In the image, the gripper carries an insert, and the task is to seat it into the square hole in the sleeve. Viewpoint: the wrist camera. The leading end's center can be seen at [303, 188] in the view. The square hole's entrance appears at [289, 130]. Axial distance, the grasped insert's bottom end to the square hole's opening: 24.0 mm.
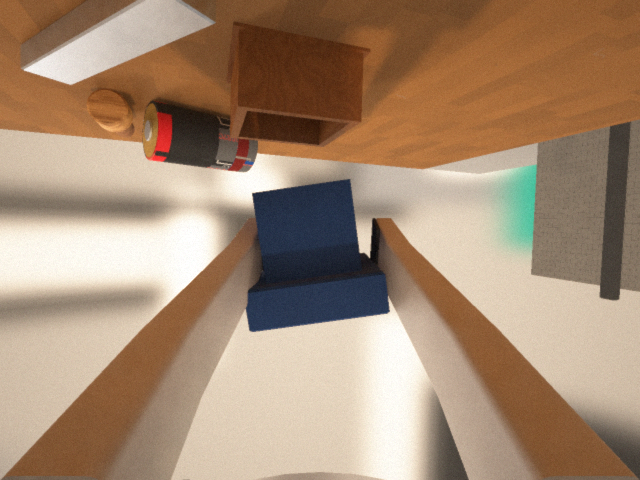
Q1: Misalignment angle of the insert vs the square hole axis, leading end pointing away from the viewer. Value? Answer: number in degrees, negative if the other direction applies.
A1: -2.8
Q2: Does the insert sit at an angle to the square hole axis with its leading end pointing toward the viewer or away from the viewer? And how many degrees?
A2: toward, 2.8 degrees
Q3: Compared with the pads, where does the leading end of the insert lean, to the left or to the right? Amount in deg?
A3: left, 8.0 degrees
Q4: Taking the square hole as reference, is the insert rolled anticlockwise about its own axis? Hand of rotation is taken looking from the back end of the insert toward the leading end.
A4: yes
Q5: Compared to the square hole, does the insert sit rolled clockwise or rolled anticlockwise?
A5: anticlockwise
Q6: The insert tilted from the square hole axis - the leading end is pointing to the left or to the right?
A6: left
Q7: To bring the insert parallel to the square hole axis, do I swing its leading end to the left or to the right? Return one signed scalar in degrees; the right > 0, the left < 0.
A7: 9.7
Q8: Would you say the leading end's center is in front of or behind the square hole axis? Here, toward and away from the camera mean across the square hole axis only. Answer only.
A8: behind
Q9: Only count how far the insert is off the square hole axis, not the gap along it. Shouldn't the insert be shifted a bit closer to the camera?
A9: Yes
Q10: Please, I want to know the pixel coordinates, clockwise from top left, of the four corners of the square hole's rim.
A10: [247, 110], [349, 123], [318, 144], [238, 136]
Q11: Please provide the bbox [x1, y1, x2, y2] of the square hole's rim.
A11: [238, 110, 349, 144]
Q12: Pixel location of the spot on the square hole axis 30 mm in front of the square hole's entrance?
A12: [287, 200]
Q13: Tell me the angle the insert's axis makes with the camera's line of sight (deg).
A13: 87.0 degrees
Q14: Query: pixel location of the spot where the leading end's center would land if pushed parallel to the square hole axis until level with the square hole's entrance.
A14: [304, 133]
